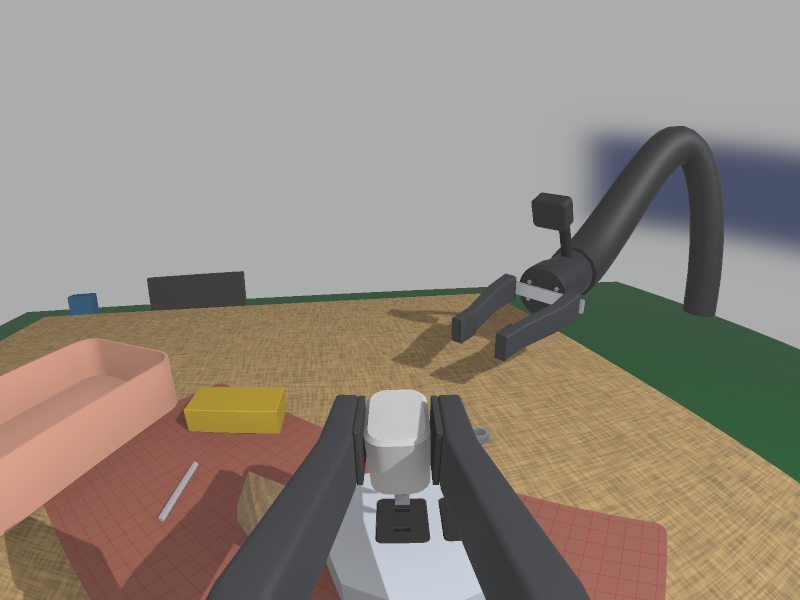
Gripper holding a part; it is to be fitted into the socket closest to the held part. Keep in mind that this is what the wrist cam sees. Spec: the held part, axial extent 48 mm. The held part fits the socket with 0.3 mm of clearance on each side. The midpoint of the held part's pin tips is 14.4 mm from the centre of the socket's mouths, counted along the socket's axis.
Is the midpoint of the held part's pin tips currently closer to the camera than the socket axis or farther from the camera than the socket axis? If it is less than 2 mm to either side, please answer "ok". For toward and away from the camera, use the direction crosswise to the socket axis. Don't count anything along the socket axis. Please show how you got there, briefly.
Lower end at [402, 493], socket at [402, 519]
Gap along the axis ≈ 14.4 mm
Pushed straight in, it lands at [402, 514]
Its miss has a component of 4.8 px farther from the camera
Scale that way ≈ 1.51 px/mm
Offset = 4.8 / 1.51 = 3.2 mm
So: Farther

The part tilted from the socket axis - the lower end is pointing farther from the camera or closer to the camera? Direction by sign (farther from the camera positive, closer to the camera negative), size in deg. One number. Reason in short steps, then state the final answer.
Lower end at [402, 493]
30 mm back along its center line: [398, 446]
If it were straight, that would be at [402, 439]
The difference has a component of 6.8 px closer to the camera
At about 1.44 px/mm, that's 6.8 / 1.44 = 4.7 mm
Its rear end leans asin(4.7 / 30) = 9° that way, so its lower end points farther from the camera
So: 9

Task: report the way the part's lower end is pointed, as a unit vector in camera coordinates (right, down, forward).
[0.05, 0.91, 0.40]
